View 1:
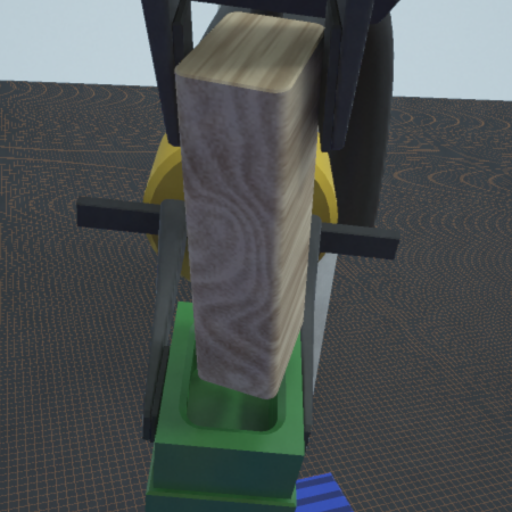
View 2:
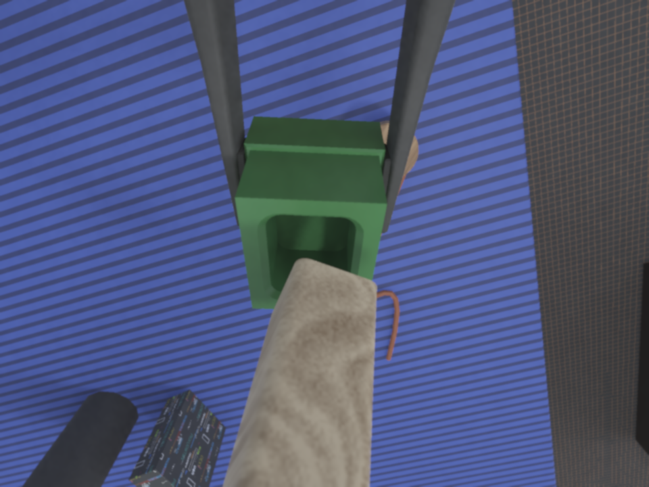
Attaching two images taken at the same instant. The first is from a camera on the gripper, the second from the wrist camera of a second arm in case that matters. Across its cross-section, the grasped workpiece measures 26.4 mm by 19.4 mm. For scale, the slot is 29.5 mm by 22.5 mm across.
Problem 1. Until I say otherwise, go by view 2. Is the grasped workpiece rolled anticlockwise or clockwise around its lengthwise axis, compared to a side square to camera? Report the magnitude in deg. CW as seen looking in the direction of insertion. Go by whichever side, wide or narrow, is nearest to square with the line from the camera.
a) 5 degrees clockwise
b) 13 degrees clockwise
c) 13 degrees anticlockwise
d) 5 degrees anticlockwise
b

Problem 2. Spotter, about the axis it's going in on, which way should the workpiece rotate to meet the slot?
Counterclockwise

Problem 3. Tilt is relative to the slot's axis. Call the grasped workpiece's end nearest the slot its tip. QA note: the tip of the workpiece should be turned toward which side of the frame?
Left

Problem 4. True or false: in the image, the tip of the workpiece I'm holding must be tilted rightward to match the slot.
False

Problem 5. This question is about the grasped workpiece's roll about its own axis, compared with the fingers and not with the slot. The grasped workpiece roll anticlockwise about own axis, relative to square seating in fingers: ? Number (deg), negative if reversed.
-18

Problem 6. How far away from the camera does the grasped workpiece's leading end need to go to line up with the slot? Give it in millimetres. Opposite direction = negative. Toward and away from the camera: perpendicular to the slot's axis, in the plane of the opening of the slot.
-1

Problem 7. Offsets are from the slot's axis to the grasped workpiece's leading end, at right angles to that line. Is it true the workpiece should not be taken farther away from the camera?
Yes
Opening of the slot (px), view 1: [235, 370]
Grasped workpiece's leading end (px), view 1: [252, 345]
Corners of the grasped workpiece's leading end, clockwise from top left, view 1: [234, 295], [305, 315], [273, 403], [194, 378]
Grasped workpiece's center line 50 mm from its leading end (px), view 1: [253, 183]
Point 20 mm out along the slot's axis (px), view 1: [243, 320]
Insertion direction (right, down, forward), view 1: [-0.12, 0.80, 0.59]
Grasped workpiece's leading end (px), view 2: [320, 301]
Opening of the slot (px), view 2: [310, 263]
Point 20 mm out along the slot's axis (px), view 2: [305, 328]
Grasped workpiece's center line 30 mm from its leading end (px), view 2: [298, 430]
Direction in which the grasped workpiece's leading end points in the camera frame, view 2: [0.13, -0.68, 0.72]
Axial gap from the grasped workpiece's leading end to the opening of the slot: 12 mm
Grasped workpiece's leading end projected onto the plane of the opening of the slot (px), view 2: [321, 265]
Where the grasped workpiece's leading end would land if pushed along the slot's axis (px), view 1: [247, 374]

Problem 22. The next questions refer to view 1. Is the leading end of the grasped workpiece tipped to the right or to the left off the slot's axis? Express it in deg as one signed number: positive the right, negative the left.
6

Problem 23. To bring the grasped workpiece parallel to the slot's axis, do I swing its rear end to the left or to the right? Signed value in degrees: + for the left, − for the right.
-6
